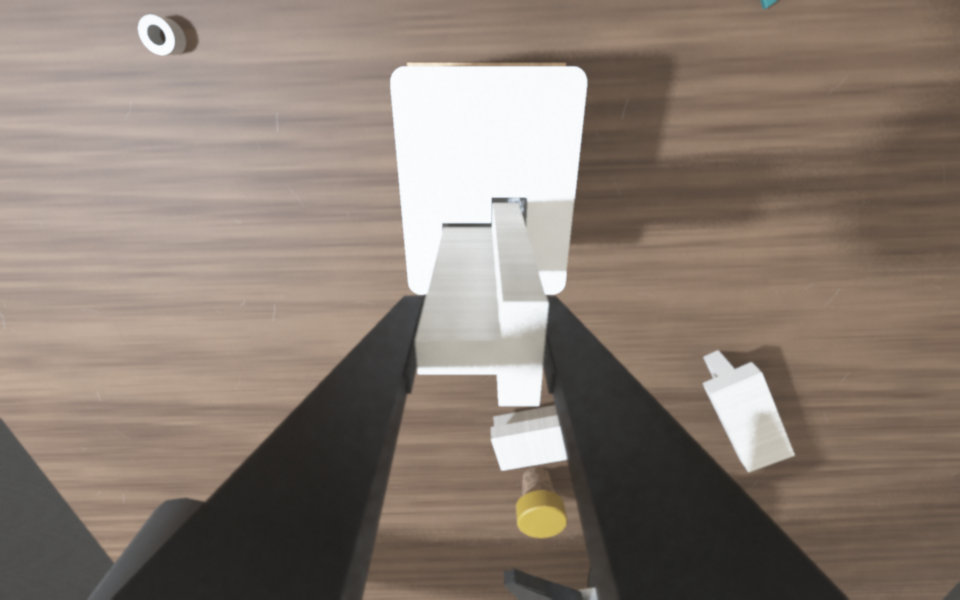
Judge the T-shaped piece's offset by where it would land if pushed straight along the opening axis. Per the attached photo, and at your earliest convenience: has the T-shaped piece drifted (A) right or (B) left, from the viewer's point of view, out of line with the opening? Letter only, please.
B
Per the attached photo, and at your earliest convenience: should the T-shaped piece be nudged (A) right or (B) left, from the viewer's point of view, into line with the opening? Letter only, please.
A
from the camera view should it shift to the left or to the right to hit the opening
to the right
